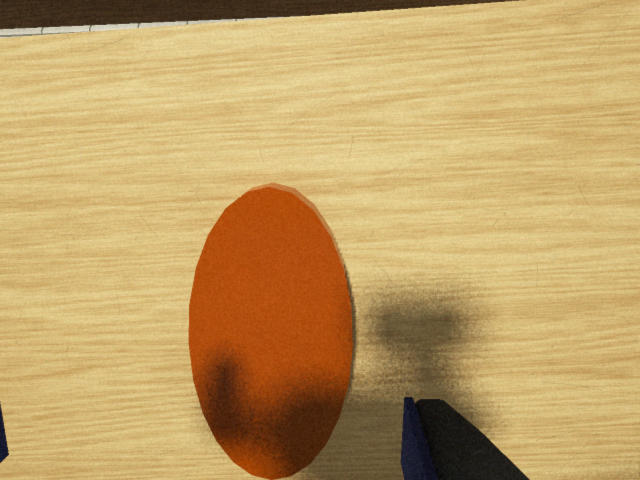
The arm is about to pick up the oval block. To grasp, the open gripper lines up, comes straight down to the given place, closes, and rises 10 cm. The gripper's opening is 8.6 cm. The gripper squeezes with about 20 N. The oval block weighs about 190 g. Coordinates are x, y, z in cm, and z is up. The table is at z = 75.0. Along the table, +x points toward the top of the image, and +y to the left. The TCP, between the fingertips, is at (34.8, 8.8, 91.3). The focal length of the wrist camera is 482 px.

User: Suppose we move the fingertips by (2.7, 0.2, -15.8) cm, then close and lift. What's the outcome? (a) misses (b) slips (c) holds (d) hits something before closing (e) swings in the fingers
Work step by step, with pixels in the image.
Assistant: Open fingertips: (190, 193) and (355, 195)
Their height above the table: 0.5 cm
Way in: clear.
The fingers overlap it by 1.4 cm from their tips.
They meet a corner or a slope.
That's too steep for friction to hold.
Answer: b

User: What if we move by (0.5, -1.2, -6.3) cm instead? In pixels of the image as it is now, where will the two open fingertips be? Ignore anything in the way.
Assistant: (157, 298) and (410, 302)
